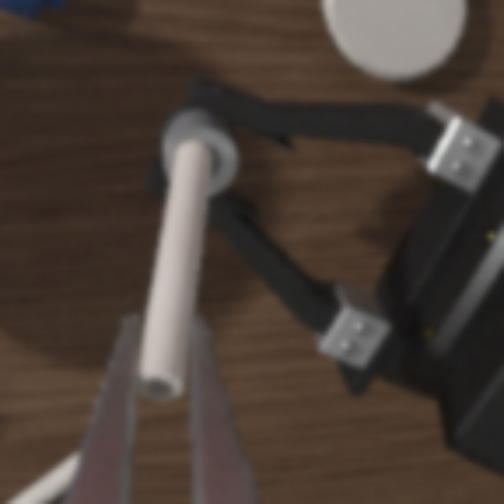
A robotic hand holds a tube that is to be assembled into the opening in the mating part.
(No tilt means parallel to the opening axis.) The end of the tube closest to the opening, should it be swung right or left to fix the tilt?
It should be swung left.
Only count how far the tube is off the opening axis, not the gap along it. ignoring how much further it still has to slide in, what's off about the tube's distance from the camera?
it's too close
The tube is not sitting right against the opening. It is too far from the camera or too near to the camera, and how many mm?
Too near to the camera, by 3 mm.
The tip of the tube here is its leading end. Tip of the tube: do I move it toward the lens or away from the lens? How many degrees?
Away from the lens, 20°
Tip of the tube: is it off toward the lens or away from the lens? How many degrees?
Toward the lens, 20°
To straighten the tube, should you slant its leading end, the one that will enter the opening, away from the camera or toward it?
away
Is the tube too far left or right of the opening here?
left
